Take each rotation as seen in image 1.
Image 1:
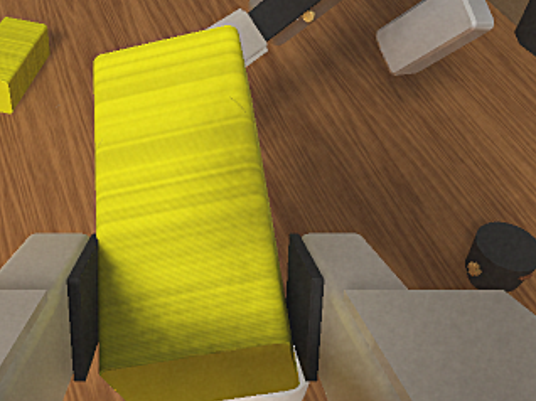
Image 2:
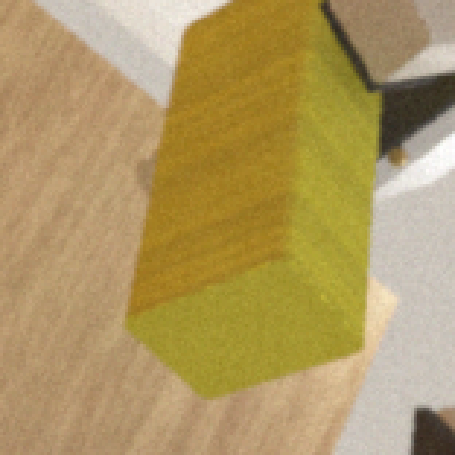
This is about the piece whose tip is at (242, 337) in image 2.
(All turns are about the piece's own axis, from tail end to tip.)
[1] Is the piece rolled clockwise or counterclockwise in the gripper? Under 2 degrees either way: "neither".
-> Counterclockwise
